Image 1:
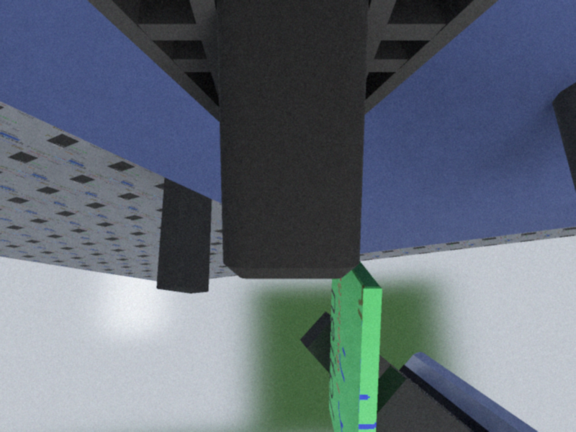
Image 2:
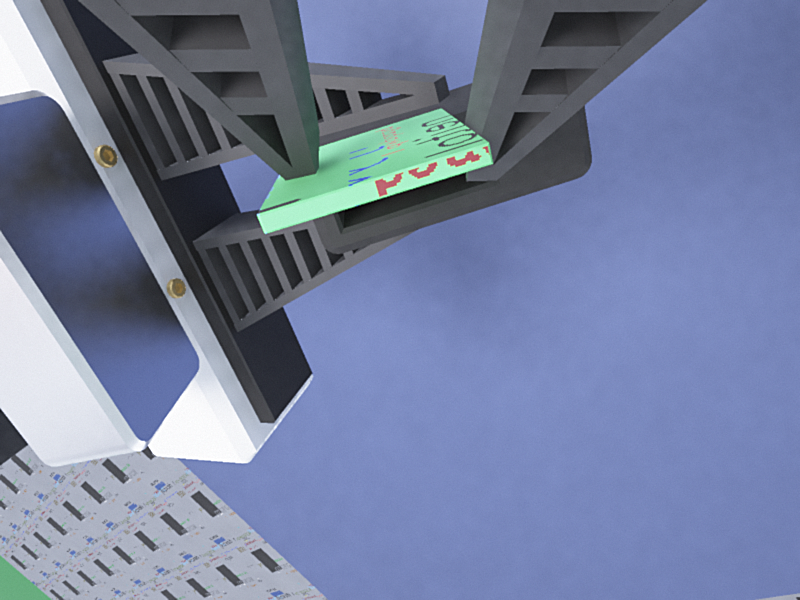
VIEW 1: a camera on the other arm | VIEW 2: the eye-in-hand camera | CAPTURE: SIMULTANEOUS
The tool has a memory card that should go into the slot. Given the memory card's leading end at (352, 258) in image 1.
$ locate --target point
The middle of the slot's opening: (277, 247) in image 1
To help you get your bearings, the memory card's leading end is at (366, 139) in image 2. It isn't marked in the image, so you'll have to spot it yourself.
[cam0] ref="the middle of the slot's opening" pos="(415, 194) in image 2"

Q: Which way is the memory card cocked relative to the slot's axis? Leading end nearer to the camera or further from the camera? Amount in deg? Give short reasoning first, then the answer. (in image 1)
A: Leading end at (352, 258)
20 mm back along its center line: (348, 387)
If it were straight, that would be at (348, 387)
The difference has a component of 0.0 px nearer to the camera
At about 3.91 px/mm, that's 0.0 / 3.91 = 0.0 mm
Its rear end leans asin(0.0 / 20) = 0° that way
=> 0 degrees
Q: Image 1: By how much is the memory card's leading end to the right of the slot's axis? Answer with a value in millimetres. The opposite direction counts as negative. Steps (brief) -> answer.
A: Leading end at (352, 258), slot at (277, 247)
Gap along the axis ≈ 0.6 mm
Pushed straight in, it lands at (352, 255)
Its miss has a component of 74.6 px to the right
Scale that way ≈ 6.76 px/mm
Offset = 74.6 / 6.76 = 11.0 mm
=> 11.0
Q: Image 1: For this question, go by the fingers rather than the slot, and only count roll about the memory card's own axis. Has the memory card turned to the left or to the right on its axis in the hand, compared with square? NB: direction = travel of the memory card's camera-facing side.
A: left
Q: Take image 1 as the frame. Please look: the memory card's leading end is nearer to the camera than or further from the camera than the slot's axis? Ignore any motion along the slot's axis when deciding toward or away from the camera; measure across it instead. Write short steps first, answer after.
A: Image 1: leading end at (352, 258), slot at (277, 247)
Image 2: leading end at (366, 139), slot at (415, 194)
Let g be the gap along the axis, d the offset away from image 1's camera, and s the offset to the right in image 1
s ≈ 11.0 mm
In image 1 it looks 1.7 mm out along the axis: 0.97 g - 0.24 d + 0.02 s = 1.7
In image 2 it looks -3.5 mm across the axis (right is positive): 1.0 d + 0.02 s = -3.5
Solving: g = 0.6 mm, d = -3.7 mm
=> nearer
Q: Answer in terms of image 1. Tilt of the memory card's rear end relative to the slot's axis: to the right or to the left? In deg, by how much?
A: 0 degrees
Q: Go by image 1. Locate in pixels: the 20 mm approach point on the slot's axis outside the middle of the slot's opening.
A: (277, 367)
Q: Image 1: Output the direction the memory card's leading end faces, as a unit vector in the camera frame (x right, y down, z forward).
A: [0.00, -0.99, -0.16]
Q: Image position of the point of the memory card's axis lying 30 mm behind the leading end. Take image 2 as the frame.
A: (373, 185)
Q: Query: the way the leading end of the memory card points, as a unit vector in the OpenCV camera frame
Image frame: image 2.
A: [-0.06, -0.43, 0.90]
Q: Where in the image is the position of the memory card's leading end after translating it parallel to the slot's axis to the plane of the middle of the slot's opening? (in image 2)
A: (366, 138)
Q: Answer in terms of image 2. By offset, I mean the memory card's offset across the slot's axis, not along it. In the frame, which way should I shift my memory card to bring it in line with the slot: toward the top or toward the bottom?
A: bottom
